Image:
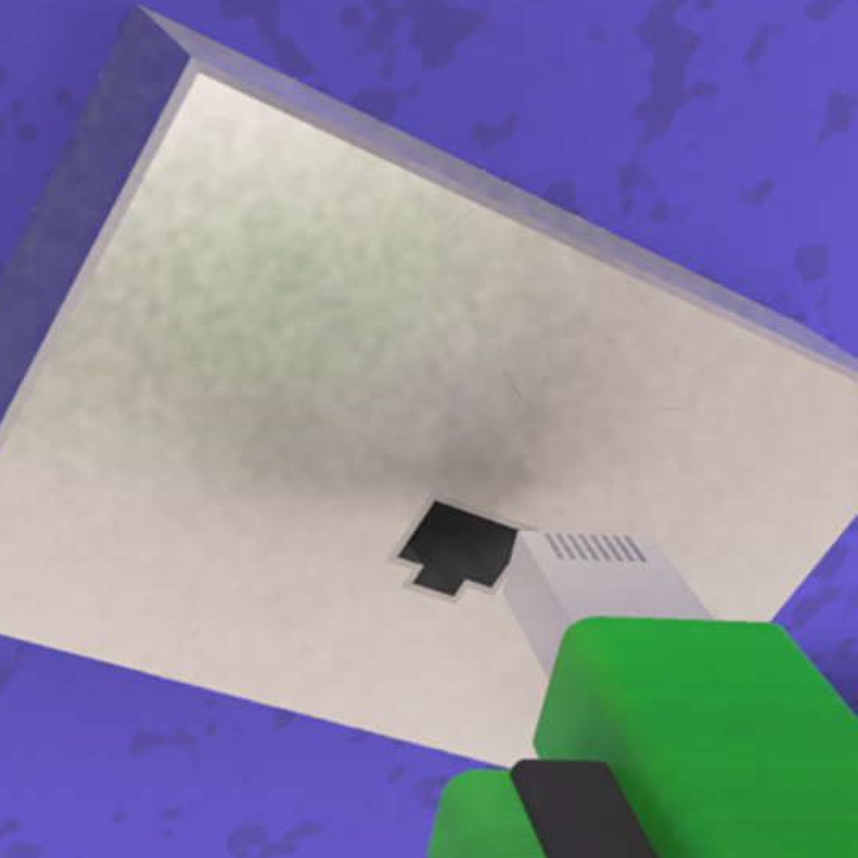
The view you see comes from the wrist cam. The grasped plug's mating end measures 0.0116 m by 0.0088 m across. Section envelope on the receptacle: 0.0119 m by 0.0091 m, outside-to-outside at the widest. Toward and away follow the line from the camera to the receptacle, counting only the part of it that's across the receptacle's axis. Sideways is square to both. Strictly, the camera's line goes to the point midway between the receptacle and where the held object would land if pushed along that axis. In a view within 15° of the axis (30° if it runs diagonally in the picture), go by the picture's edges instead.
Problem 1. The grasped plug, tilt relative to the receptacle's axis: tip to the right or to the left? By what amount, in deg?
right, 7°
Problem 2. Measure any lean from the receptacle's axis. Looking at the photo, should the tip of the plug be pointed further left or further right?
It should be pointed further left.
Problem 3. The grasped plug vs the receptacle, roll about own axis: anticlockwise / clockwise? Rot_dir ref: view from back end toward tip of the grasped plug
anticlockwise
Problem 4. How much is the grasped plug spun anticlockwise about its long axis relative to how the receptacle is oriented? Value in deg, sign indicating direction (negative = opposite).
23
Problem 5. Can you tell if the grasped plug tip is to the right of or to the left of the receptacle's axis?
right
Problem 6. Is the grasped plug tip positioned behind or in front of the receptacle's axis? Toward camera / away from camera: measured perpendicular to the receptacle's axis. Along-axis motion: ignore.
in front
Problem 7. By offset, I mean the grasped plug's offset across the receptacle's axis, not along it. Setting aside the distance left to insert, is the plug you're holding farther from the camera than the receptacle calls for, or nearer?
Nearer
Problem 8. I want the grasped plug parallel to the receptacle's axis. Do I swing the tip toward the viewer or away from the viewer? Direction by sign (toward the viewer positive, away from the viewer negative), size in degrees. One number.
7
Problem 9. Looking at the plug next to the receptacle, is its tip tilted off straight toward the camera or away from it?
Its tip is tilted off away from the camera.
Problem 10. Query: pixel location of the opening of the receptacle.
(463, 545)
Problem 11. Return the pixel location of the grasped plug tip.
(574, 562)
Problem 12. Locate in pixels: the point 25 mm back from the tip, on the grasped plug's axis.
(721, 793)
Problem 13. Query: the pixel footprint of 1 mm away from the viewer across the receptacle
7.6
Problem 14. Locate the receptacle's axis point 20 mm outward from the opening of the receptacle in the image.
(577, 695)
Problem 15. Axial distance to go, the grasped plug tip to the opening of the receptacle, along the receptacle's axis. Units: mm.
11 mm
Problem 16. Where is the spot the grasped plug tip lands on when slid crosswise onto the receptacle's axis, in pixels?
(522, 622)
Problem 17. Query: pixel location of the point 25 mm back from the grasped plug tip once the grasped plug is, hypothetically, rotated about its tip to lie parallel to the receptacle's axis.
(775, 792)
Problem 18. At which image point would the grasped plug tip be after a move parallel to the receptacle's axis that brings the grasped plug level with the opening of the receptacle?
(510, 489)
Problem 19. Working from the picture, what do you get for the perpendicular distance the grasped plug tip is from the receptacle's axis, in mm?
7 mm
